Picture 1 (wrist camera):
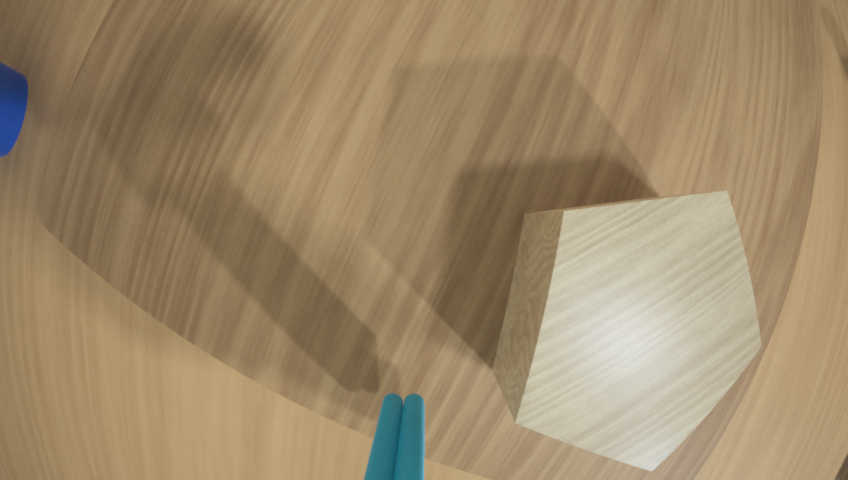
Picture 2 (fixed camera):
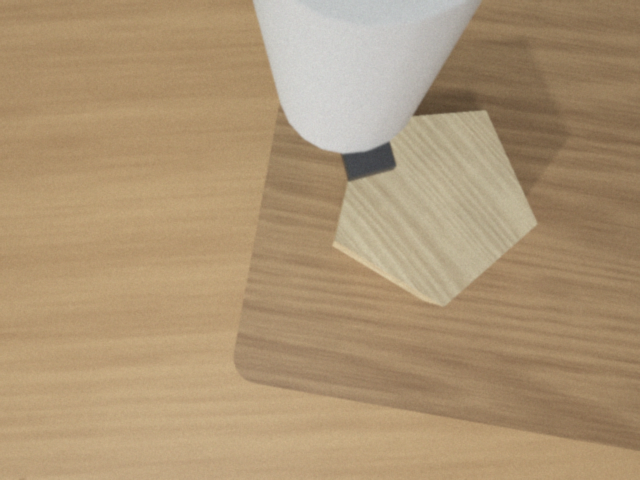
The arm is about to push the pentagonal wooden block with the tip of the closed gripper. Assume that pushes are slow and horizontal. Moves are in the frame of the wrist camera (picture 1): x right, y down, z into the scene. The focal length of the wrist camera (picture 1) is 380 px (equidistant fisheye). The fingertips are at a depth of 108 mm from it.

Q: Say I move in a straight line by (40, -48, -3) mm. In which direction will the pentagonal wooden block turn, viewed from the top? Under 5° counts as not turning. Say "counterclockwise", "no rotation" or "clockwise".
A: clockwise
